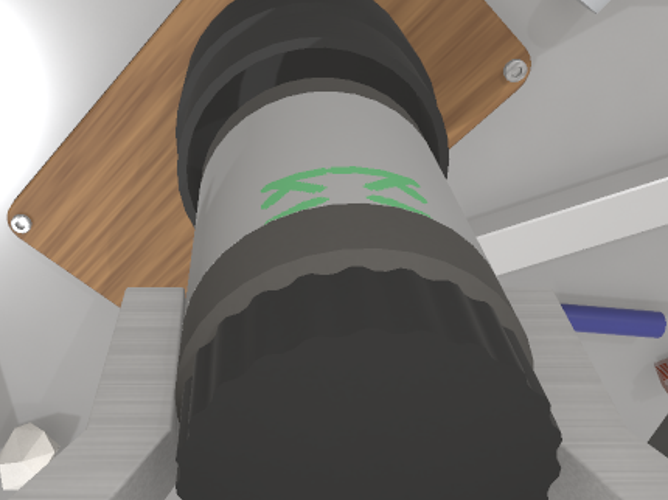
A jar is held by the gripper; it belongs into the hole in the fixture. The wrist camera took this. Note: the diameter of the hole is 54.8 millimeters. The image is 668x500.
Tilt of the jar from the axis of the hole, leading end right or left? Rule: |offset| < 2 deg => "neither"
neither
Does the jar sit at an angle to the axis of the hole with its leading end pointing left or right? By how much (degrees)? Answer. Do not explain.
0 deg
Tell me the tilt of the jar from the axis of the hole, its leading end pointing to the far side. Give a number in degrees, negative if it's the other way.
0
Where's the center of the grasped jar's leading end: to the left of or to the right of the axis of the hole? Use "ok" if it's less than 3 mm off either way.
ok
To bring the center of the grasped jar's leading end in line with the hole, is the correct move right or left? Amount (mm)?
left, 0.2 mm
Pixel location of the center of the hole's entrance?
(312, 174)
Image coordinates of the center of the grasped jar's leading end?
(315, 187)
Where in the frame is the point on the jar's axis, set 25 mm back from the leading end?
(326, 247)
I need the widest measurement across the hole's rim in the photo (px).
254 px
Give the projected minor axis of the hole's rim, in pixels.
229 px
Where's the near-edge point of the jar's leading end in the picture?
(298, 86)
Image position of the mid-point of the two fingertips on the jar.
(335, 317)
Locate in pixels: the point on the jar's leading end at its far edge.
(330, 273)
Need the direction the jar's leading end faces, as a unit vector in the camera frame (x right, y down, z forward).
[0.00, -0.55, 0.84]
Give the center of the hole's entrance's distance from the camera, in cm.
16.1 cm
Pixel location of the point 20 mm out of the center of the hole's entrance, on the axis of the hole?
(319, 218)
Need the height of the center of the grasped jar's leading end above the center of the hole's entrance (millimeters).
5.8 mm
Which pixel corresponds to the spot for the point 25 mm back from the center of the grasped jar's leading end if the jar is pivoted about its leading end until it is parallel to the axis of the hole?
(325, 247)
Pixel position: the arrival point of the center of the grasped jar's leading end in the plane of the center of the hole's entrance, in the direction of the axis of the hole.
(313, 175)
